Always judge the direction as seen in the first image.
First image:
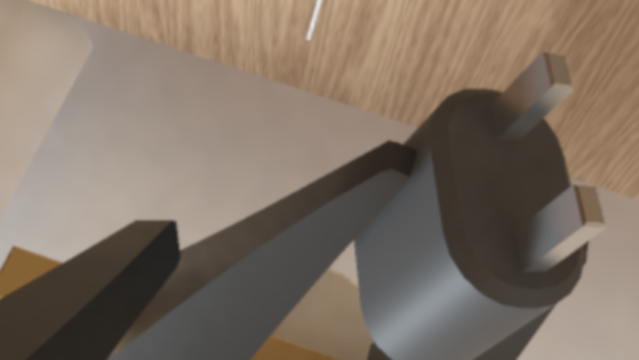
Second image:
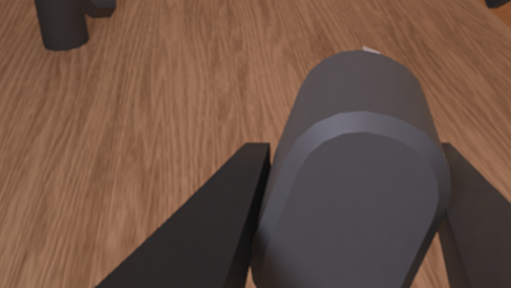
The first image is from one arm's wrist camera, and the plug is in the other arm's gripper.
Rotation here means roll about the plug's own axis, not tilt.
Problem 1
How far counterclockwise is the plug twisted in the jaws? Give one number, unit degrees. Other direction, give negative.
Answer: +21
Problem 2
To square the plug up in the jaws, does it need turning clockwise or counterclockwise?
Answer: Clockwise
